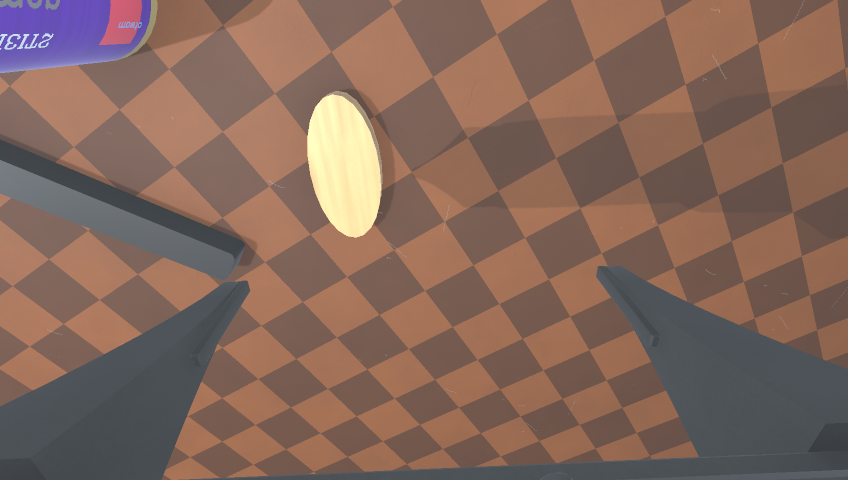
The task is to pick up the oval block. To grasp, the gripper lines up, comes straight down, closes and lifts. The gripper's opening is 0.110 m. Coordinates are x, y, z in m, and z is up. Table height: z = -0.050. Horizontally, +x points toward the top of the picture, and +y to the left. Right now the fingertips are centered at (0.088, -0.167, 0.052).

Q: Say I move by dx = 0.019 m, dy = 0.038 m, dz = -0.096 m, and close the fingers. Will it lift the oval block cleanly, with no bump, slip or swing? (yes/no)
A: yes

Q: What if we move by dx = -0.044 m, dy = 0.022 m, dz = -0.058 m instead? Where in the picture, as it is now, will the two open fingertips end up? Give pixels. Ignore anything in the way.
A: (264, 293) and (486, 283)

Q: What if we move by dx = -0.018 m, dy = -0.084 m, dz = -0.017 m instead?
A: (498, 296) and (788, 284)
